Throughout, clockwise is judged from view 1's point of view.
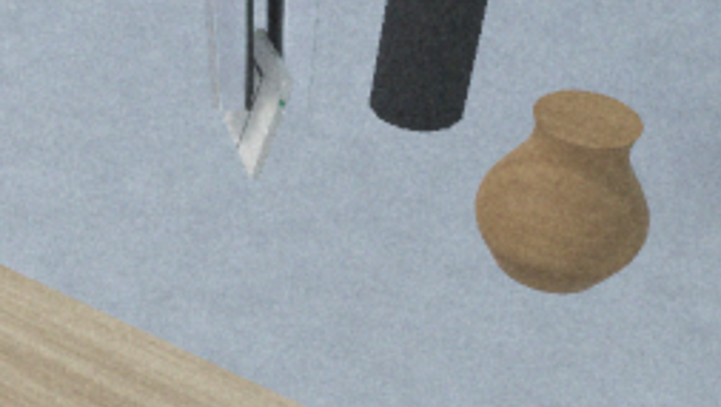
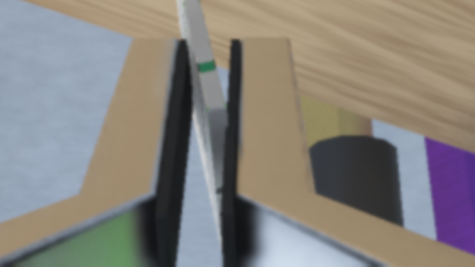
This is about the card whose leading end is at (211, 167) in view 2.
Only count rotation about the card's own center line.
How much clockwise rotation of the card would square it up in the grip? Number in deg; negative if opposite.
-14
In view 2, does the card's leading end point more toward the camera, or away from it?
Away
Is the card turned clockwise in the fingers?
Yes
